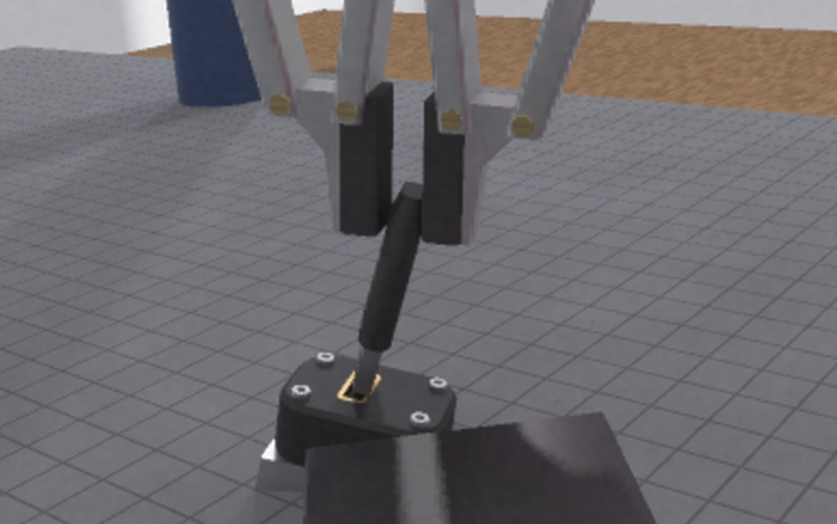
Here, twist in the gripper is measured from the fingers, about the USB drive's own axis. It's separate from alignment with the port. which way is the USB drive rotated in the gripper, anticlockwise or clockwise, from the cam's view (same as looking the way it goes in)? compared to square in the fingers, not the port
anticlockwise

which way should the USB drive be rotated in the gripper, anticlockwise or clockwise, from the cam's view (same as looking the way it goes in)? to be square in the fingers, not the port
clockwise

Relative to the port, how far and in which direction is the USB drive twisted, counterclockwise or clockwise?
It's twisted 13° counterclockwise.

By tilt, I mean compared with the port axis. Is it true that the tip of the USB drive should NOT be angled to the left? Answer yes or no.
yes

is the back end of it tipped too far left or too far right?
right

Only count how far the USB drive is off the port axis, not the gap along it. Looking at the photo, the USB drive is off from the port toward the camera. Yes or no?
No

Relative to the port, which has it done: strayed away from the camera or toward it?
away

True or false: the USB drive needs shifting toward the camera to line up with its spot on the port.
True
